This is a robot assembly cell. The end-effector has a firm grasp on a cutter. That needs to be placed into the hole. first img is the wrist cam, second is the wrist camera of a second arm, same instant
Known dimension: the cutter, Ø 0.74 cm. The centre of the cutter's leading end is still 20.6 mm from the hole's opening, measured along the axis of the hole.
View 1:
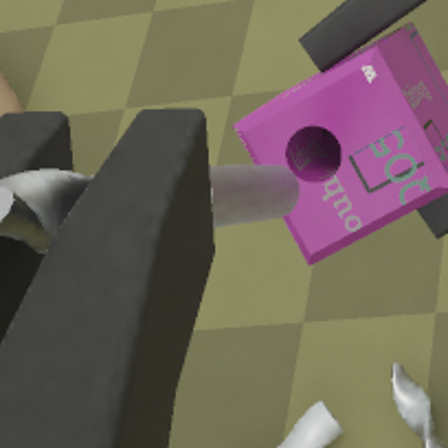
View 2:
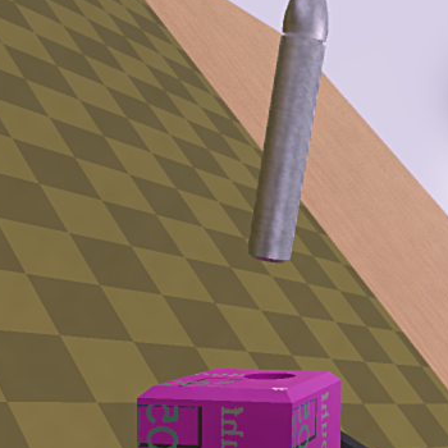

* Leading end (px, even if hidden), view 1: [275, 191]
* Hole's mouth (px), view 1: [313, 154]
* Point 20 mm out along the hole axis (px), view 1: [276, 187]
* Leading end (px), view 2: [268, 258]
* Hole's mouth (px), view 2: [269, 376]
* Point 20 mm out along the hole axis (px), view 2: [269, 262]
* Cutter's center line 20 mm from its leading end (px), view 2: [286, 144]
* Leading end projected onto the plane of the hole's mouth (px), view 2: [267, 375]
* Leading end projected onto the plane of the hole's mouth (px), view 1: [313, 157]
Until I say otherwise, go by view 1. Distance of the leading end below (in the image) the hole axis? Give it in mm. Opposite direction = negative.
0
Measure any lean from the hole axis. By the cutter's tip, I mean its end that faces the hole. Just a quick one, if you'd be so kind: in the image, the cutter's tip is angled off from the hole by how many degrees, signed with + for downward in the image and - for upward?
+13°
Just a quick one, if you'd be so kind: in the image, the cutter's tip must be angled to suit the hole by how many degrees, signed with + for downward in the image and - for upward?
-13°
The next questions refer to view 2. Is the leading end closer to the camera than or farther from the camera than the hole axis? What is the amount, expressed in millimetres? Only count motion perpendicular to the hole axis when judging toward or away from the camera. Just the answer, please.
0 mm
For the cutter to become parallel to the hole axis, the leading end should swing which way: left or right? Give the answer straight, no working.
Right
